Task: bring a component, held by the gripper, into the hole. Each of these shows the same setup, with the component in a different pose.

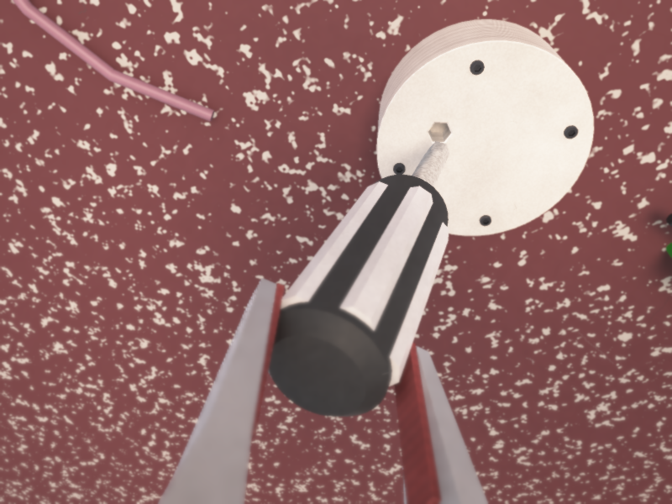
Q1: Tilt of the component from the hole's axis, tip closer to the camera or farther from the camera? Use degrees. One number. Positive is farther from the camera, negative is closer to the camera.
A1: 9

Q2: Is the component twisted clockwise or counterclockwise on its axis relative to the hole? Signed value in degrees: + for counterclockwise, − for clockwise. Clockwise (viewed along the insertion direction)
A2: -4

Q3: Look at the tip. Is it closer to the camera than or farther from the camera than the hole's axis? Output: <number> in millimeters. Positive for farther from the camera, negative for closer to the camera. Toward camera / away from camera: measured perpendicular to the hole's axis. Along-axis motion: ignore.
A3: 1.7
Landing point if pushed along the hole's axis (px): [437, 138]

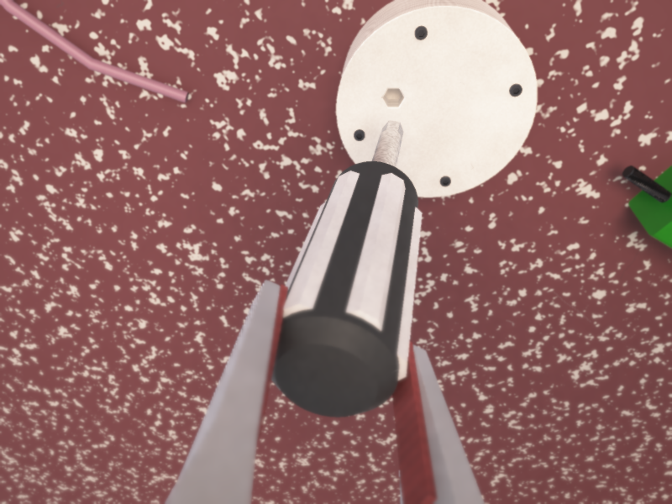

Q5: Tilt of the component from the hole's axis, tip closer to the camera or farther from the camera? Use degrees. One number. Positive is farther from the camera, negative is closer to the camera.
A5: 3

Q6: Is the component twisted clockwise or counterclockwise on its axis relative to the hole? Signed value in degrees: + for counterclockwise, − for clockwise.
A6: -8

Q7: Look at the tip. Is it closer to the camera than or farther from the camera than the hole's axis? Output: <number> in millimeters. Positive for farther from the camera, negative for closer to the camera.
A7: 1.7
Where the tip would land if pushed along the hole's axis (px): [393, 102]

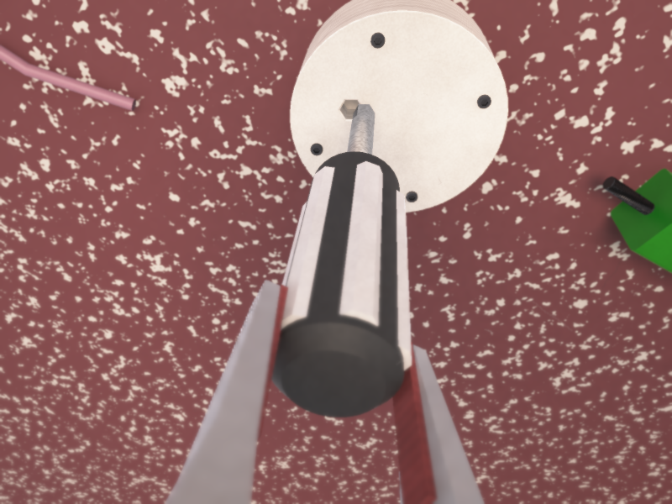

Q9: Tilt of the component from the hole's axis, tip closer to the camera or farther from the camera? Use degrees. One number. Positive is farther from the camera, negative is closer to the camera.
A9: 3

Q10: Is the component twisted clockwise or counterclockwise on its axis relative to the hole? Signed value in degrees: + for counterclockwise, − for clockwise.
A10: 1

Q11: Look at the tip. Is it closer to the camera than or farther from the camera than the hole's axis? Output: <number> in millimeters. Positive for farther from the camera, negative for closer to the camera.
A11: -1.4
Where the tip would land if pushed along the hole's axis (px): [364, 107]

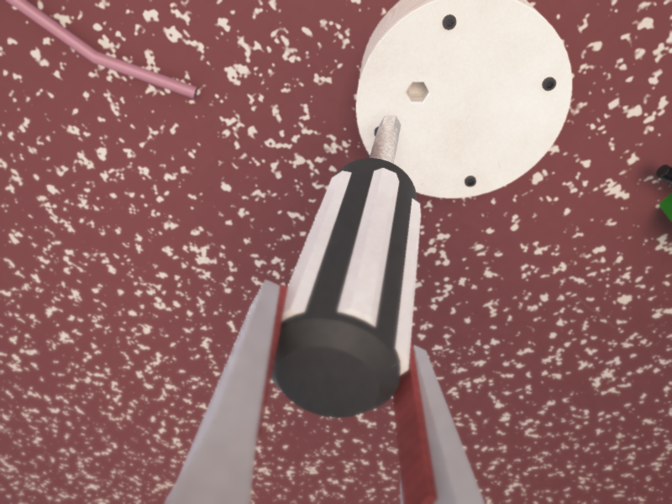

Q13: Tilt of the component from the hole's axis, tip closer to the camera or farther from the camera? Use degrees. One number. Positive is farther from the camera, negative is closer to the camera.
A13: 3

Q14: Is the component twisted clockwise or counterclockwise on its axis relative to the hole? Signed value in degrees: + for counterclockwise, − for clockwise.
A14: 0

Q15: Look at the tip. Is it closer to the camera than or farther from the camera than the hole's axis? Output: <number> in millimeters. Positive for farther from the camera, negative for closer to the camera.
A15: 4.5
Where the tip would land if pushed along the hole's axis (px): [390, 107]

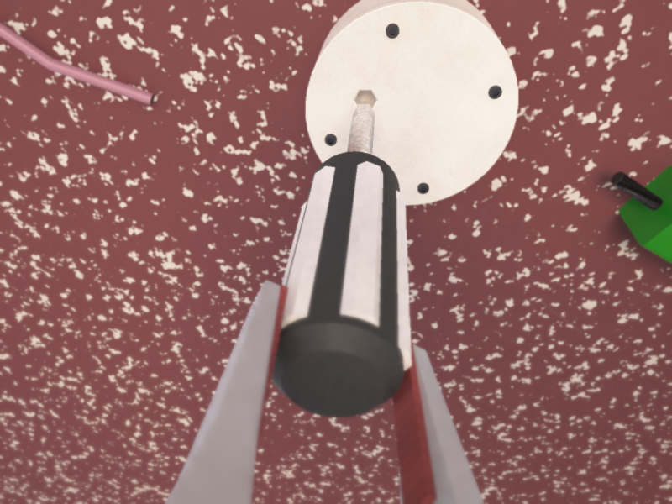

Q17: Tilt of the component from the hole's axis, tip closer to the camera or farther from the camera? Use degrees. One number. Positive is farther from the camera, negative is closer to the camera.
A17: 0

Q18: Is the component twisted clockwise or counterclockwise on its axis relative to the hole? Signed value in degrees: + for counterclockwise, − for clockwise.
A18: 0

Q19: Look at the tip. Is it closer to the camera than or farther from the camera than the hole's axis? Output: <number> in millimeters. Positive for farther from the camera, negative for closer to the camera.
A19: 0.0
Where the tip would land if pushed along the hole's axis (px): [365, 100]
